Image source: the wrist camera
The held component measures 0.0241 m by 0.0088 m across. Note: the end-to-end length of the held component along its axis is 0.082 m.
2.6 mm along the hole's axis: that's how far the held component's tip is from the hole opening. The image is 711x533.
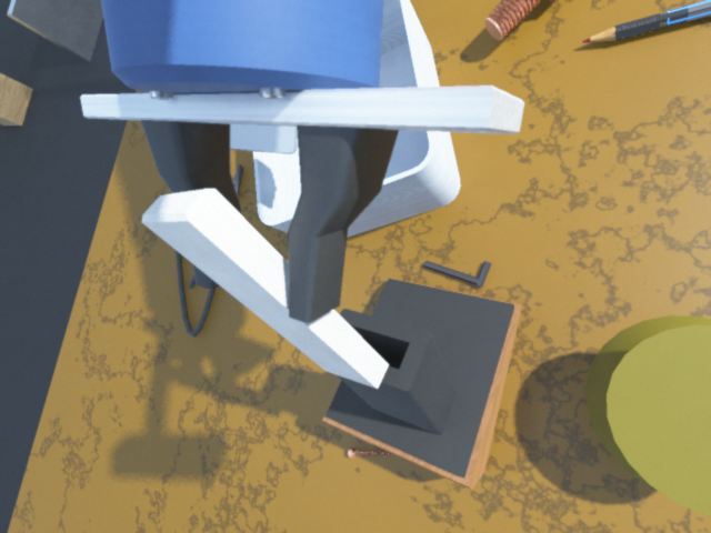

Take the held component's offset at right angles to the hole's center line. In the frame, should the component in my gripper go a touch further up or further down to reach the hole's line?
up
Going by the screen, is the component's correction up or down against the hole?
The correction is up on the screen.
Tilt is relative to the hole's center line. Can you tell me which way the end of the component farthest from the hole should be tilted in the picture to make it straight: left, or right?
Right
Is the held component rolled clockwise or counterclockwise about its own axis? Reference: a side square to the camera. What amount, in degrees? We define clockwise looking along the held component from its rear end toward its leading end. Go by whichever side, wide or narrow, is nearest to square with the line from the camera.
19 degrees counterclockwise
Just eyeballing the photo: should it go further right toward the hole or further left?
It should go further right.
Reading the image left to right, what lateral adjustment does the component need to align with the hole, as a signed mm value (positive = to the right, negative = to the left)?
+5 mm
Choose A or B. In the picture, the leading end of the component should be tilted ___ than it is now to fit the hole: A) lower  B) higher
B
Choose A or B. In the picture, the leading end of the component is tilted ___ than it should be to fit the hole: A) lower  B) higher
A
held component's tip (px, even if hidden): (357, 369)
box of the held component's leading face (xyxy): [331, 355, 385, 385]
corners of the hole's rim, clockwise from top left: (349, 324), (410, 342), (399, 369), (337, 349)
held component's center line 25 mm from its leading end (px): (317, 334)
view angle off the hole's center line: 30 degrees
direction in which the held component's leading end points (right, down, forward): [0.49, 0.59, 0.63]
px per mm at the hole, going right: 2.6
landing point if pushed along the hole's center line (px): (360, 372)
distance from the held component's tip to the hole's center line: 11 mm
